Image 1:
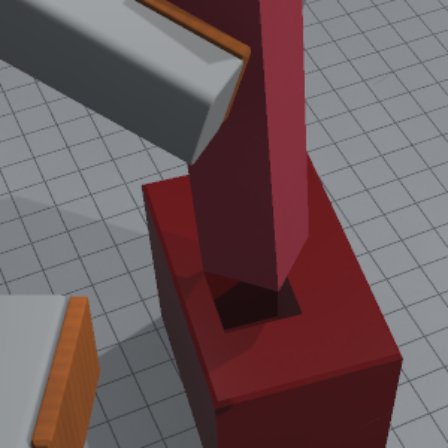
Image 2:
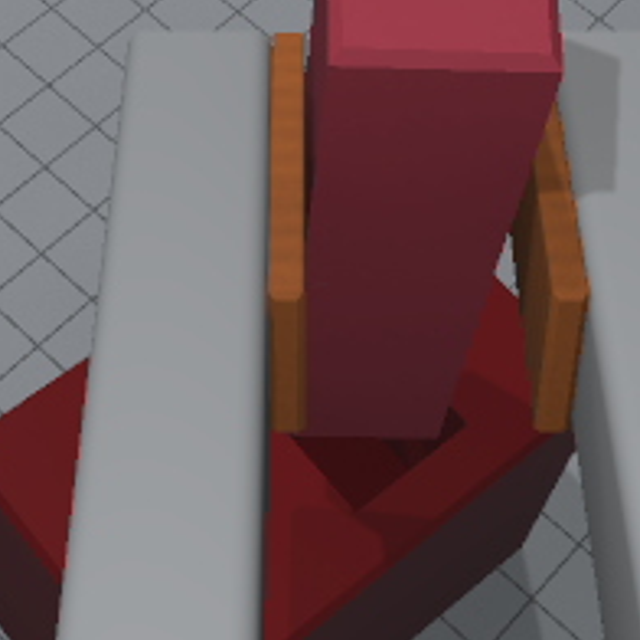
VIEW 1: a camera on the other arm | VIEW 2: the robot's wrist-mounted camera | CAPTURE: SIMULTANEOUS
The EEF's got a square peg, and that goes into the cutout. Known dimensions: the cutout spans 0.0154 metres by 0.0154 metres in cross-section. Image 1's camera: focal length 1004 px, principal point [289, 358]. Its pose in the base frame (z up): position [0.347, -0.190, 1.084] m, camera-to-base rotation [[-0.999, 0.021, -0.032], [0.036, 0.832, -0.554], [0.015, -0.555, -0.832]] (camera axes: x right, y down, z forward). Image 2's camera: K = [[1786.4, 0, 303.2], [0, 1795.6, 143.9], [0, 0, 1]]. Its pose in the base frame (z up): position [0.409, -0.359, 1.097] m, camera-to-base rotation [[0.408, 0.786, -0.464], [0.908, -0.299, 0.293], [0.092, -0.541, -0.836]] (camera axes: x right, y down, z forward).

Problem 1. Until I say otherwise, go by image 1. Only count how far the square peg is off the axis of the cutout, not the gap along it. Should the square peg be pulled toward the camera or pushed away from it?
pulled
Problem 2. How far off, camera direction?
1 mm too far from the camera.
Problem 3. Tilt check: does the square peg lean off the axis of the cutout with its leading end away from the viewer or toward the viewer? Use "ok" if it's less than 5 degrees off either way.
ok
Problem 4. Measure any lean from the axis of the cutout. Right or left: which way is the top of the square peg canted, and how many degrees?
Left, 3 degrees
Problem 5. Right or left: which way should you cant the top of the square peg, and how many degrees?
Right, 3 degrees
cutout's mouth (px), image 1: [252, 292]
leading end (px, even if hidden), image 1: [256, 255]
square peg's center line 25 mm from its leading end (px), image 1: [247, 152]
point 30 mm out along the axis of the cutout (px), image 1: [249, 184]
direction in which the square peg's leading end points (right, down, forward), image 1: [0.03, 0.60, 0.80]
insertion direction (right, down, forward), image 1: [-0.01, 0.55, 0.83]
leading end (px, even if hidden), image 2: [358, 367]
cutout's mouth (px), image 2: [363, 412]
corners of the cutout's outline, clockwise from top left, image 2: [257, 399], [369, 318], [467, 424], [355, 512]
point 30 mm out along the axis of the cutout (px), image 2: [403, 270]
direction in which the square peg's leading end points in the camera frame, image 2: [-0.05, 0.48, 0.87]
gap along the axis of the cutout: 10 mm
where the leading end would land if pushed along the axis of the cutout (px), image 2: [347, 408]
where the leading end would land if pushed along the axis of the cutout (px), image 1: [257, 287]
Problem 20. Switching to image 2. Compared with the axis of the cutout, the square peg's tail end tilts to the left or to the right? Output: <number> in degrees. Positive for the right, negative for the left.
-1
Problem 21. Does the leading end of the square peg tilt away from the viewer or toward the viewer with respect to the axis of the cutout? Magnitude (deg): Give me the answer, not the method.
away, 4 degrees
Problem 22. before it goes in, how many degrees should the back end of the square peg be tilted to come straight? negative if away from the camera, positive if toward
-4°
